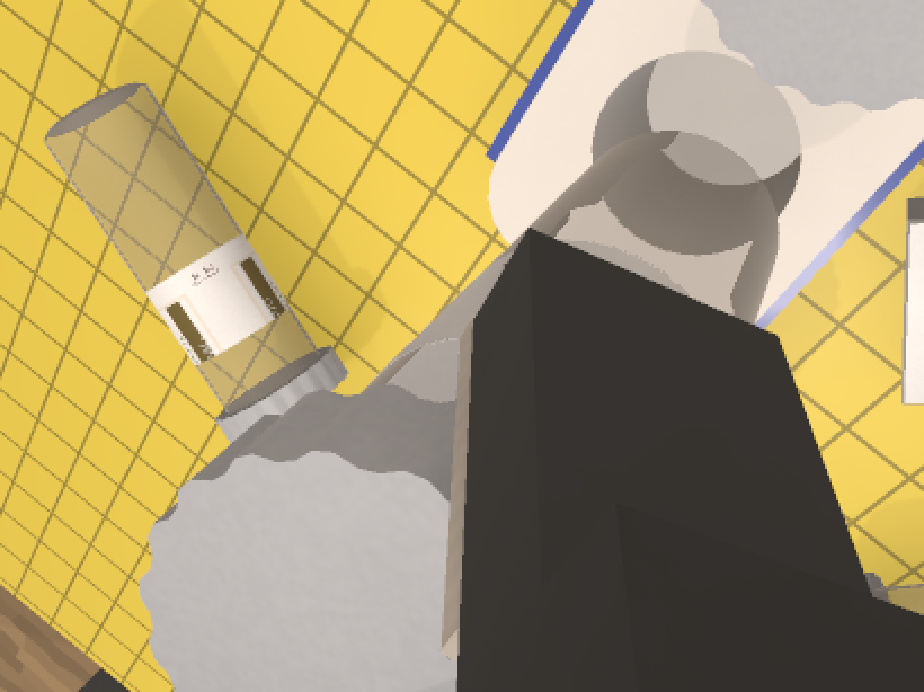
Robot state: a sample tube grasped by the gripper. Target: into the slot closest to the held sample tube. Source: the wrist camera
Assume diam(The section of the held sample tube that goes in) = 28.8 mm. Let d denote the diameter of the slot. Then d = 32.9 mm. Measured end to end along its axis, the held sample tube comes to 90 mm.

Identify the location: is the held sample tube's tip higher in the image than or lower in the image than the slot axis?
lower

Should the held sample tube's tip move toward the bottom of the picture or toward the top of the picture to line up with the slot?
up

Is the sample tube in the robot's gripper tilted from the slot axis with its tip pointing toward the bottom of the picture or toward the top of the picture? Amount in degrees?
0 deg

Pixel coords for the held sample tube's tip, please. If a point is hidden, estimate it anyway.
(671, 233)

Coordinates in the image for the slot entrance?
(692, 157)

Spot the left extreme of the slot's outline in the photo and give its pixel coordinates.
(592, 146)

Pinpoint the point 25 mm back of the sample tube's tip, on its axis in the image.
(627, 302)

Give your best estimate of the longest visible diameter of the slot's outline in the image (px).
209 px

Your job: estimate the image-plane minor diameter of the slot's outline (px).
203 px

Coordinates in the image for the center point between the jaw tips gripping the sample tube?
(466, 539)

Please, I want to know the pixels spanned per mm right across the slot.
6.4

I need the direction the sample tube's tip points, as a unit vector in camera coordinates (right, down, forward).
[0.38, -0.43, 0.82]

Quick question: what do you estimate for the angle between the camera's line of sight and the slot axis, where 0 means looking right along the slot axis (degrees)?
18 deg

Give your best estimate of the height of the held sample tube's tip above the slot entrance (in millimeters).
25 mm

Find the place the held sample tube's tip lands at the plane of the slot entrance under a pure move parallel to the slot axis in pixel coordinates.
(704, 180)
